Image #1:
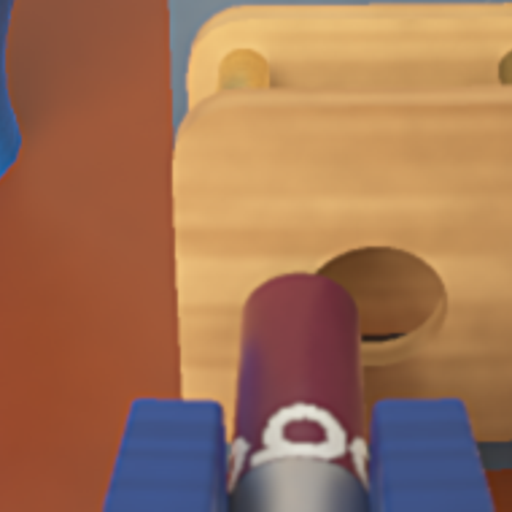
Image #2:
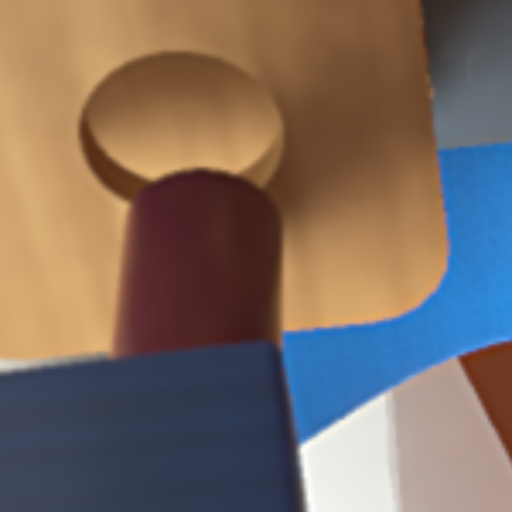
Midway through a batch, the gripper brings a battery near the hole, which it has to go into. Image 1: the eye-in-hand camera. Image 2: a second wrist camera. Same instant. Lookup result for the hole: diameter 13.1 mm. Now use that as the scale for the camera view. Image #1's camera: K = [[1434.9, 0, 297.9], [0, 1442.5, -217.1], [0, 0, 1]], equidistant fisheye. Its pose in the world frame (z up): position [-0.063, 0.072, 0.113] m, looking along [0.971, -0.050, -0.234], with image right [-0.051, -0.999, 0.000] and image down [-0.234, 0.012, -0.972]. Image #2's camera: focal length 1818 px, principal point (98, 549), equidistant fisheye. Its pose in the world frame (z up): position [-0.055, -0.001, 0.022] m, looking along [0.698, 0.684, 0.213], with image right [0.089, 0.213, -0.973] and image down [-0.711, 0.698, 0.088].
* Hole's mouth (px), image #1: (374, 307)
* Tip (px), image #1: (300, 319)
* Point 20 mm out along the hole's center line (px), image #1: (386, 450)
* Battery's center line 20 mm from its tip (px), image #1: (299, 464)
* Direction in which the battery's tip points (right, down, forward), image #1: [0.00, -0.23, 0.97]
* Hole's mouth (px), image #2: (180, 136)
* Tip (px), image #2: (203, 227)
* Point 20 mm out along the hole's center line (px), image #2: (165, 343)
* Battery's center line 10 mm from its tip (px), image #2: (198, 328)
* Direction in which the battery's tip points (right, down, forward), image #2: [0.08, -0.75, 0.66]
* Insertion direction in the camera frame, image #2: [0.08, -0.75, 0.66]
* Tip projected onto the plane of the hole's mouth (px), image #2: (204, 216)
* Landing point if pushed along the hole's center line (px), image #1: (300, 311)

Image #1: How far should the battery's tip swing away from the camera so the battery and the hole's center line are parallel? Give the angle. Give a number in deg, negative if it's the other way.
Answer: 0.0

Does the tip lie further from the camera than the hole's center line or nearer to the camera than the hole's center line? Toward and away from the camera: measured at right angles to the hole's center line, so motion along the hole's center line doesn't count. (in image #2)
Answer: Further
